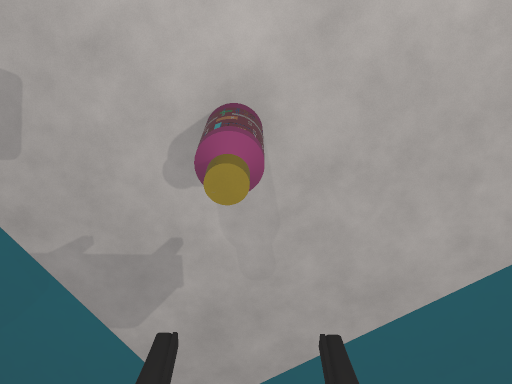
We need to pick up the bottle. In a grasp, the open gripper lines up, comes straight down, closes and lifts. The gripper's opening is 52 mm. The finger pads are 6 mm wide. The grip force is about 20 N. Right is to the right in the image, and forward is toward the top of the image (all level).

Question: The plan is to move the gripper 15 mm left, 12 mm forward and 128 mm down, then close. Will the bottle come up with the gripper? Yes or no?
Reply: Yes

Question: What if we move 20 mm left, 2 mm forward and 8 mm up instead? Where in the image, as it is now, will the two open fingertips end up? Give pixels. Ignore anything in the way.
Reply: (117, 350) and (266, 352)

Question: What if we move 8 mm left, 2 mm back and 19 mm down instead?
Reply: (167, 307) and (293, 308)
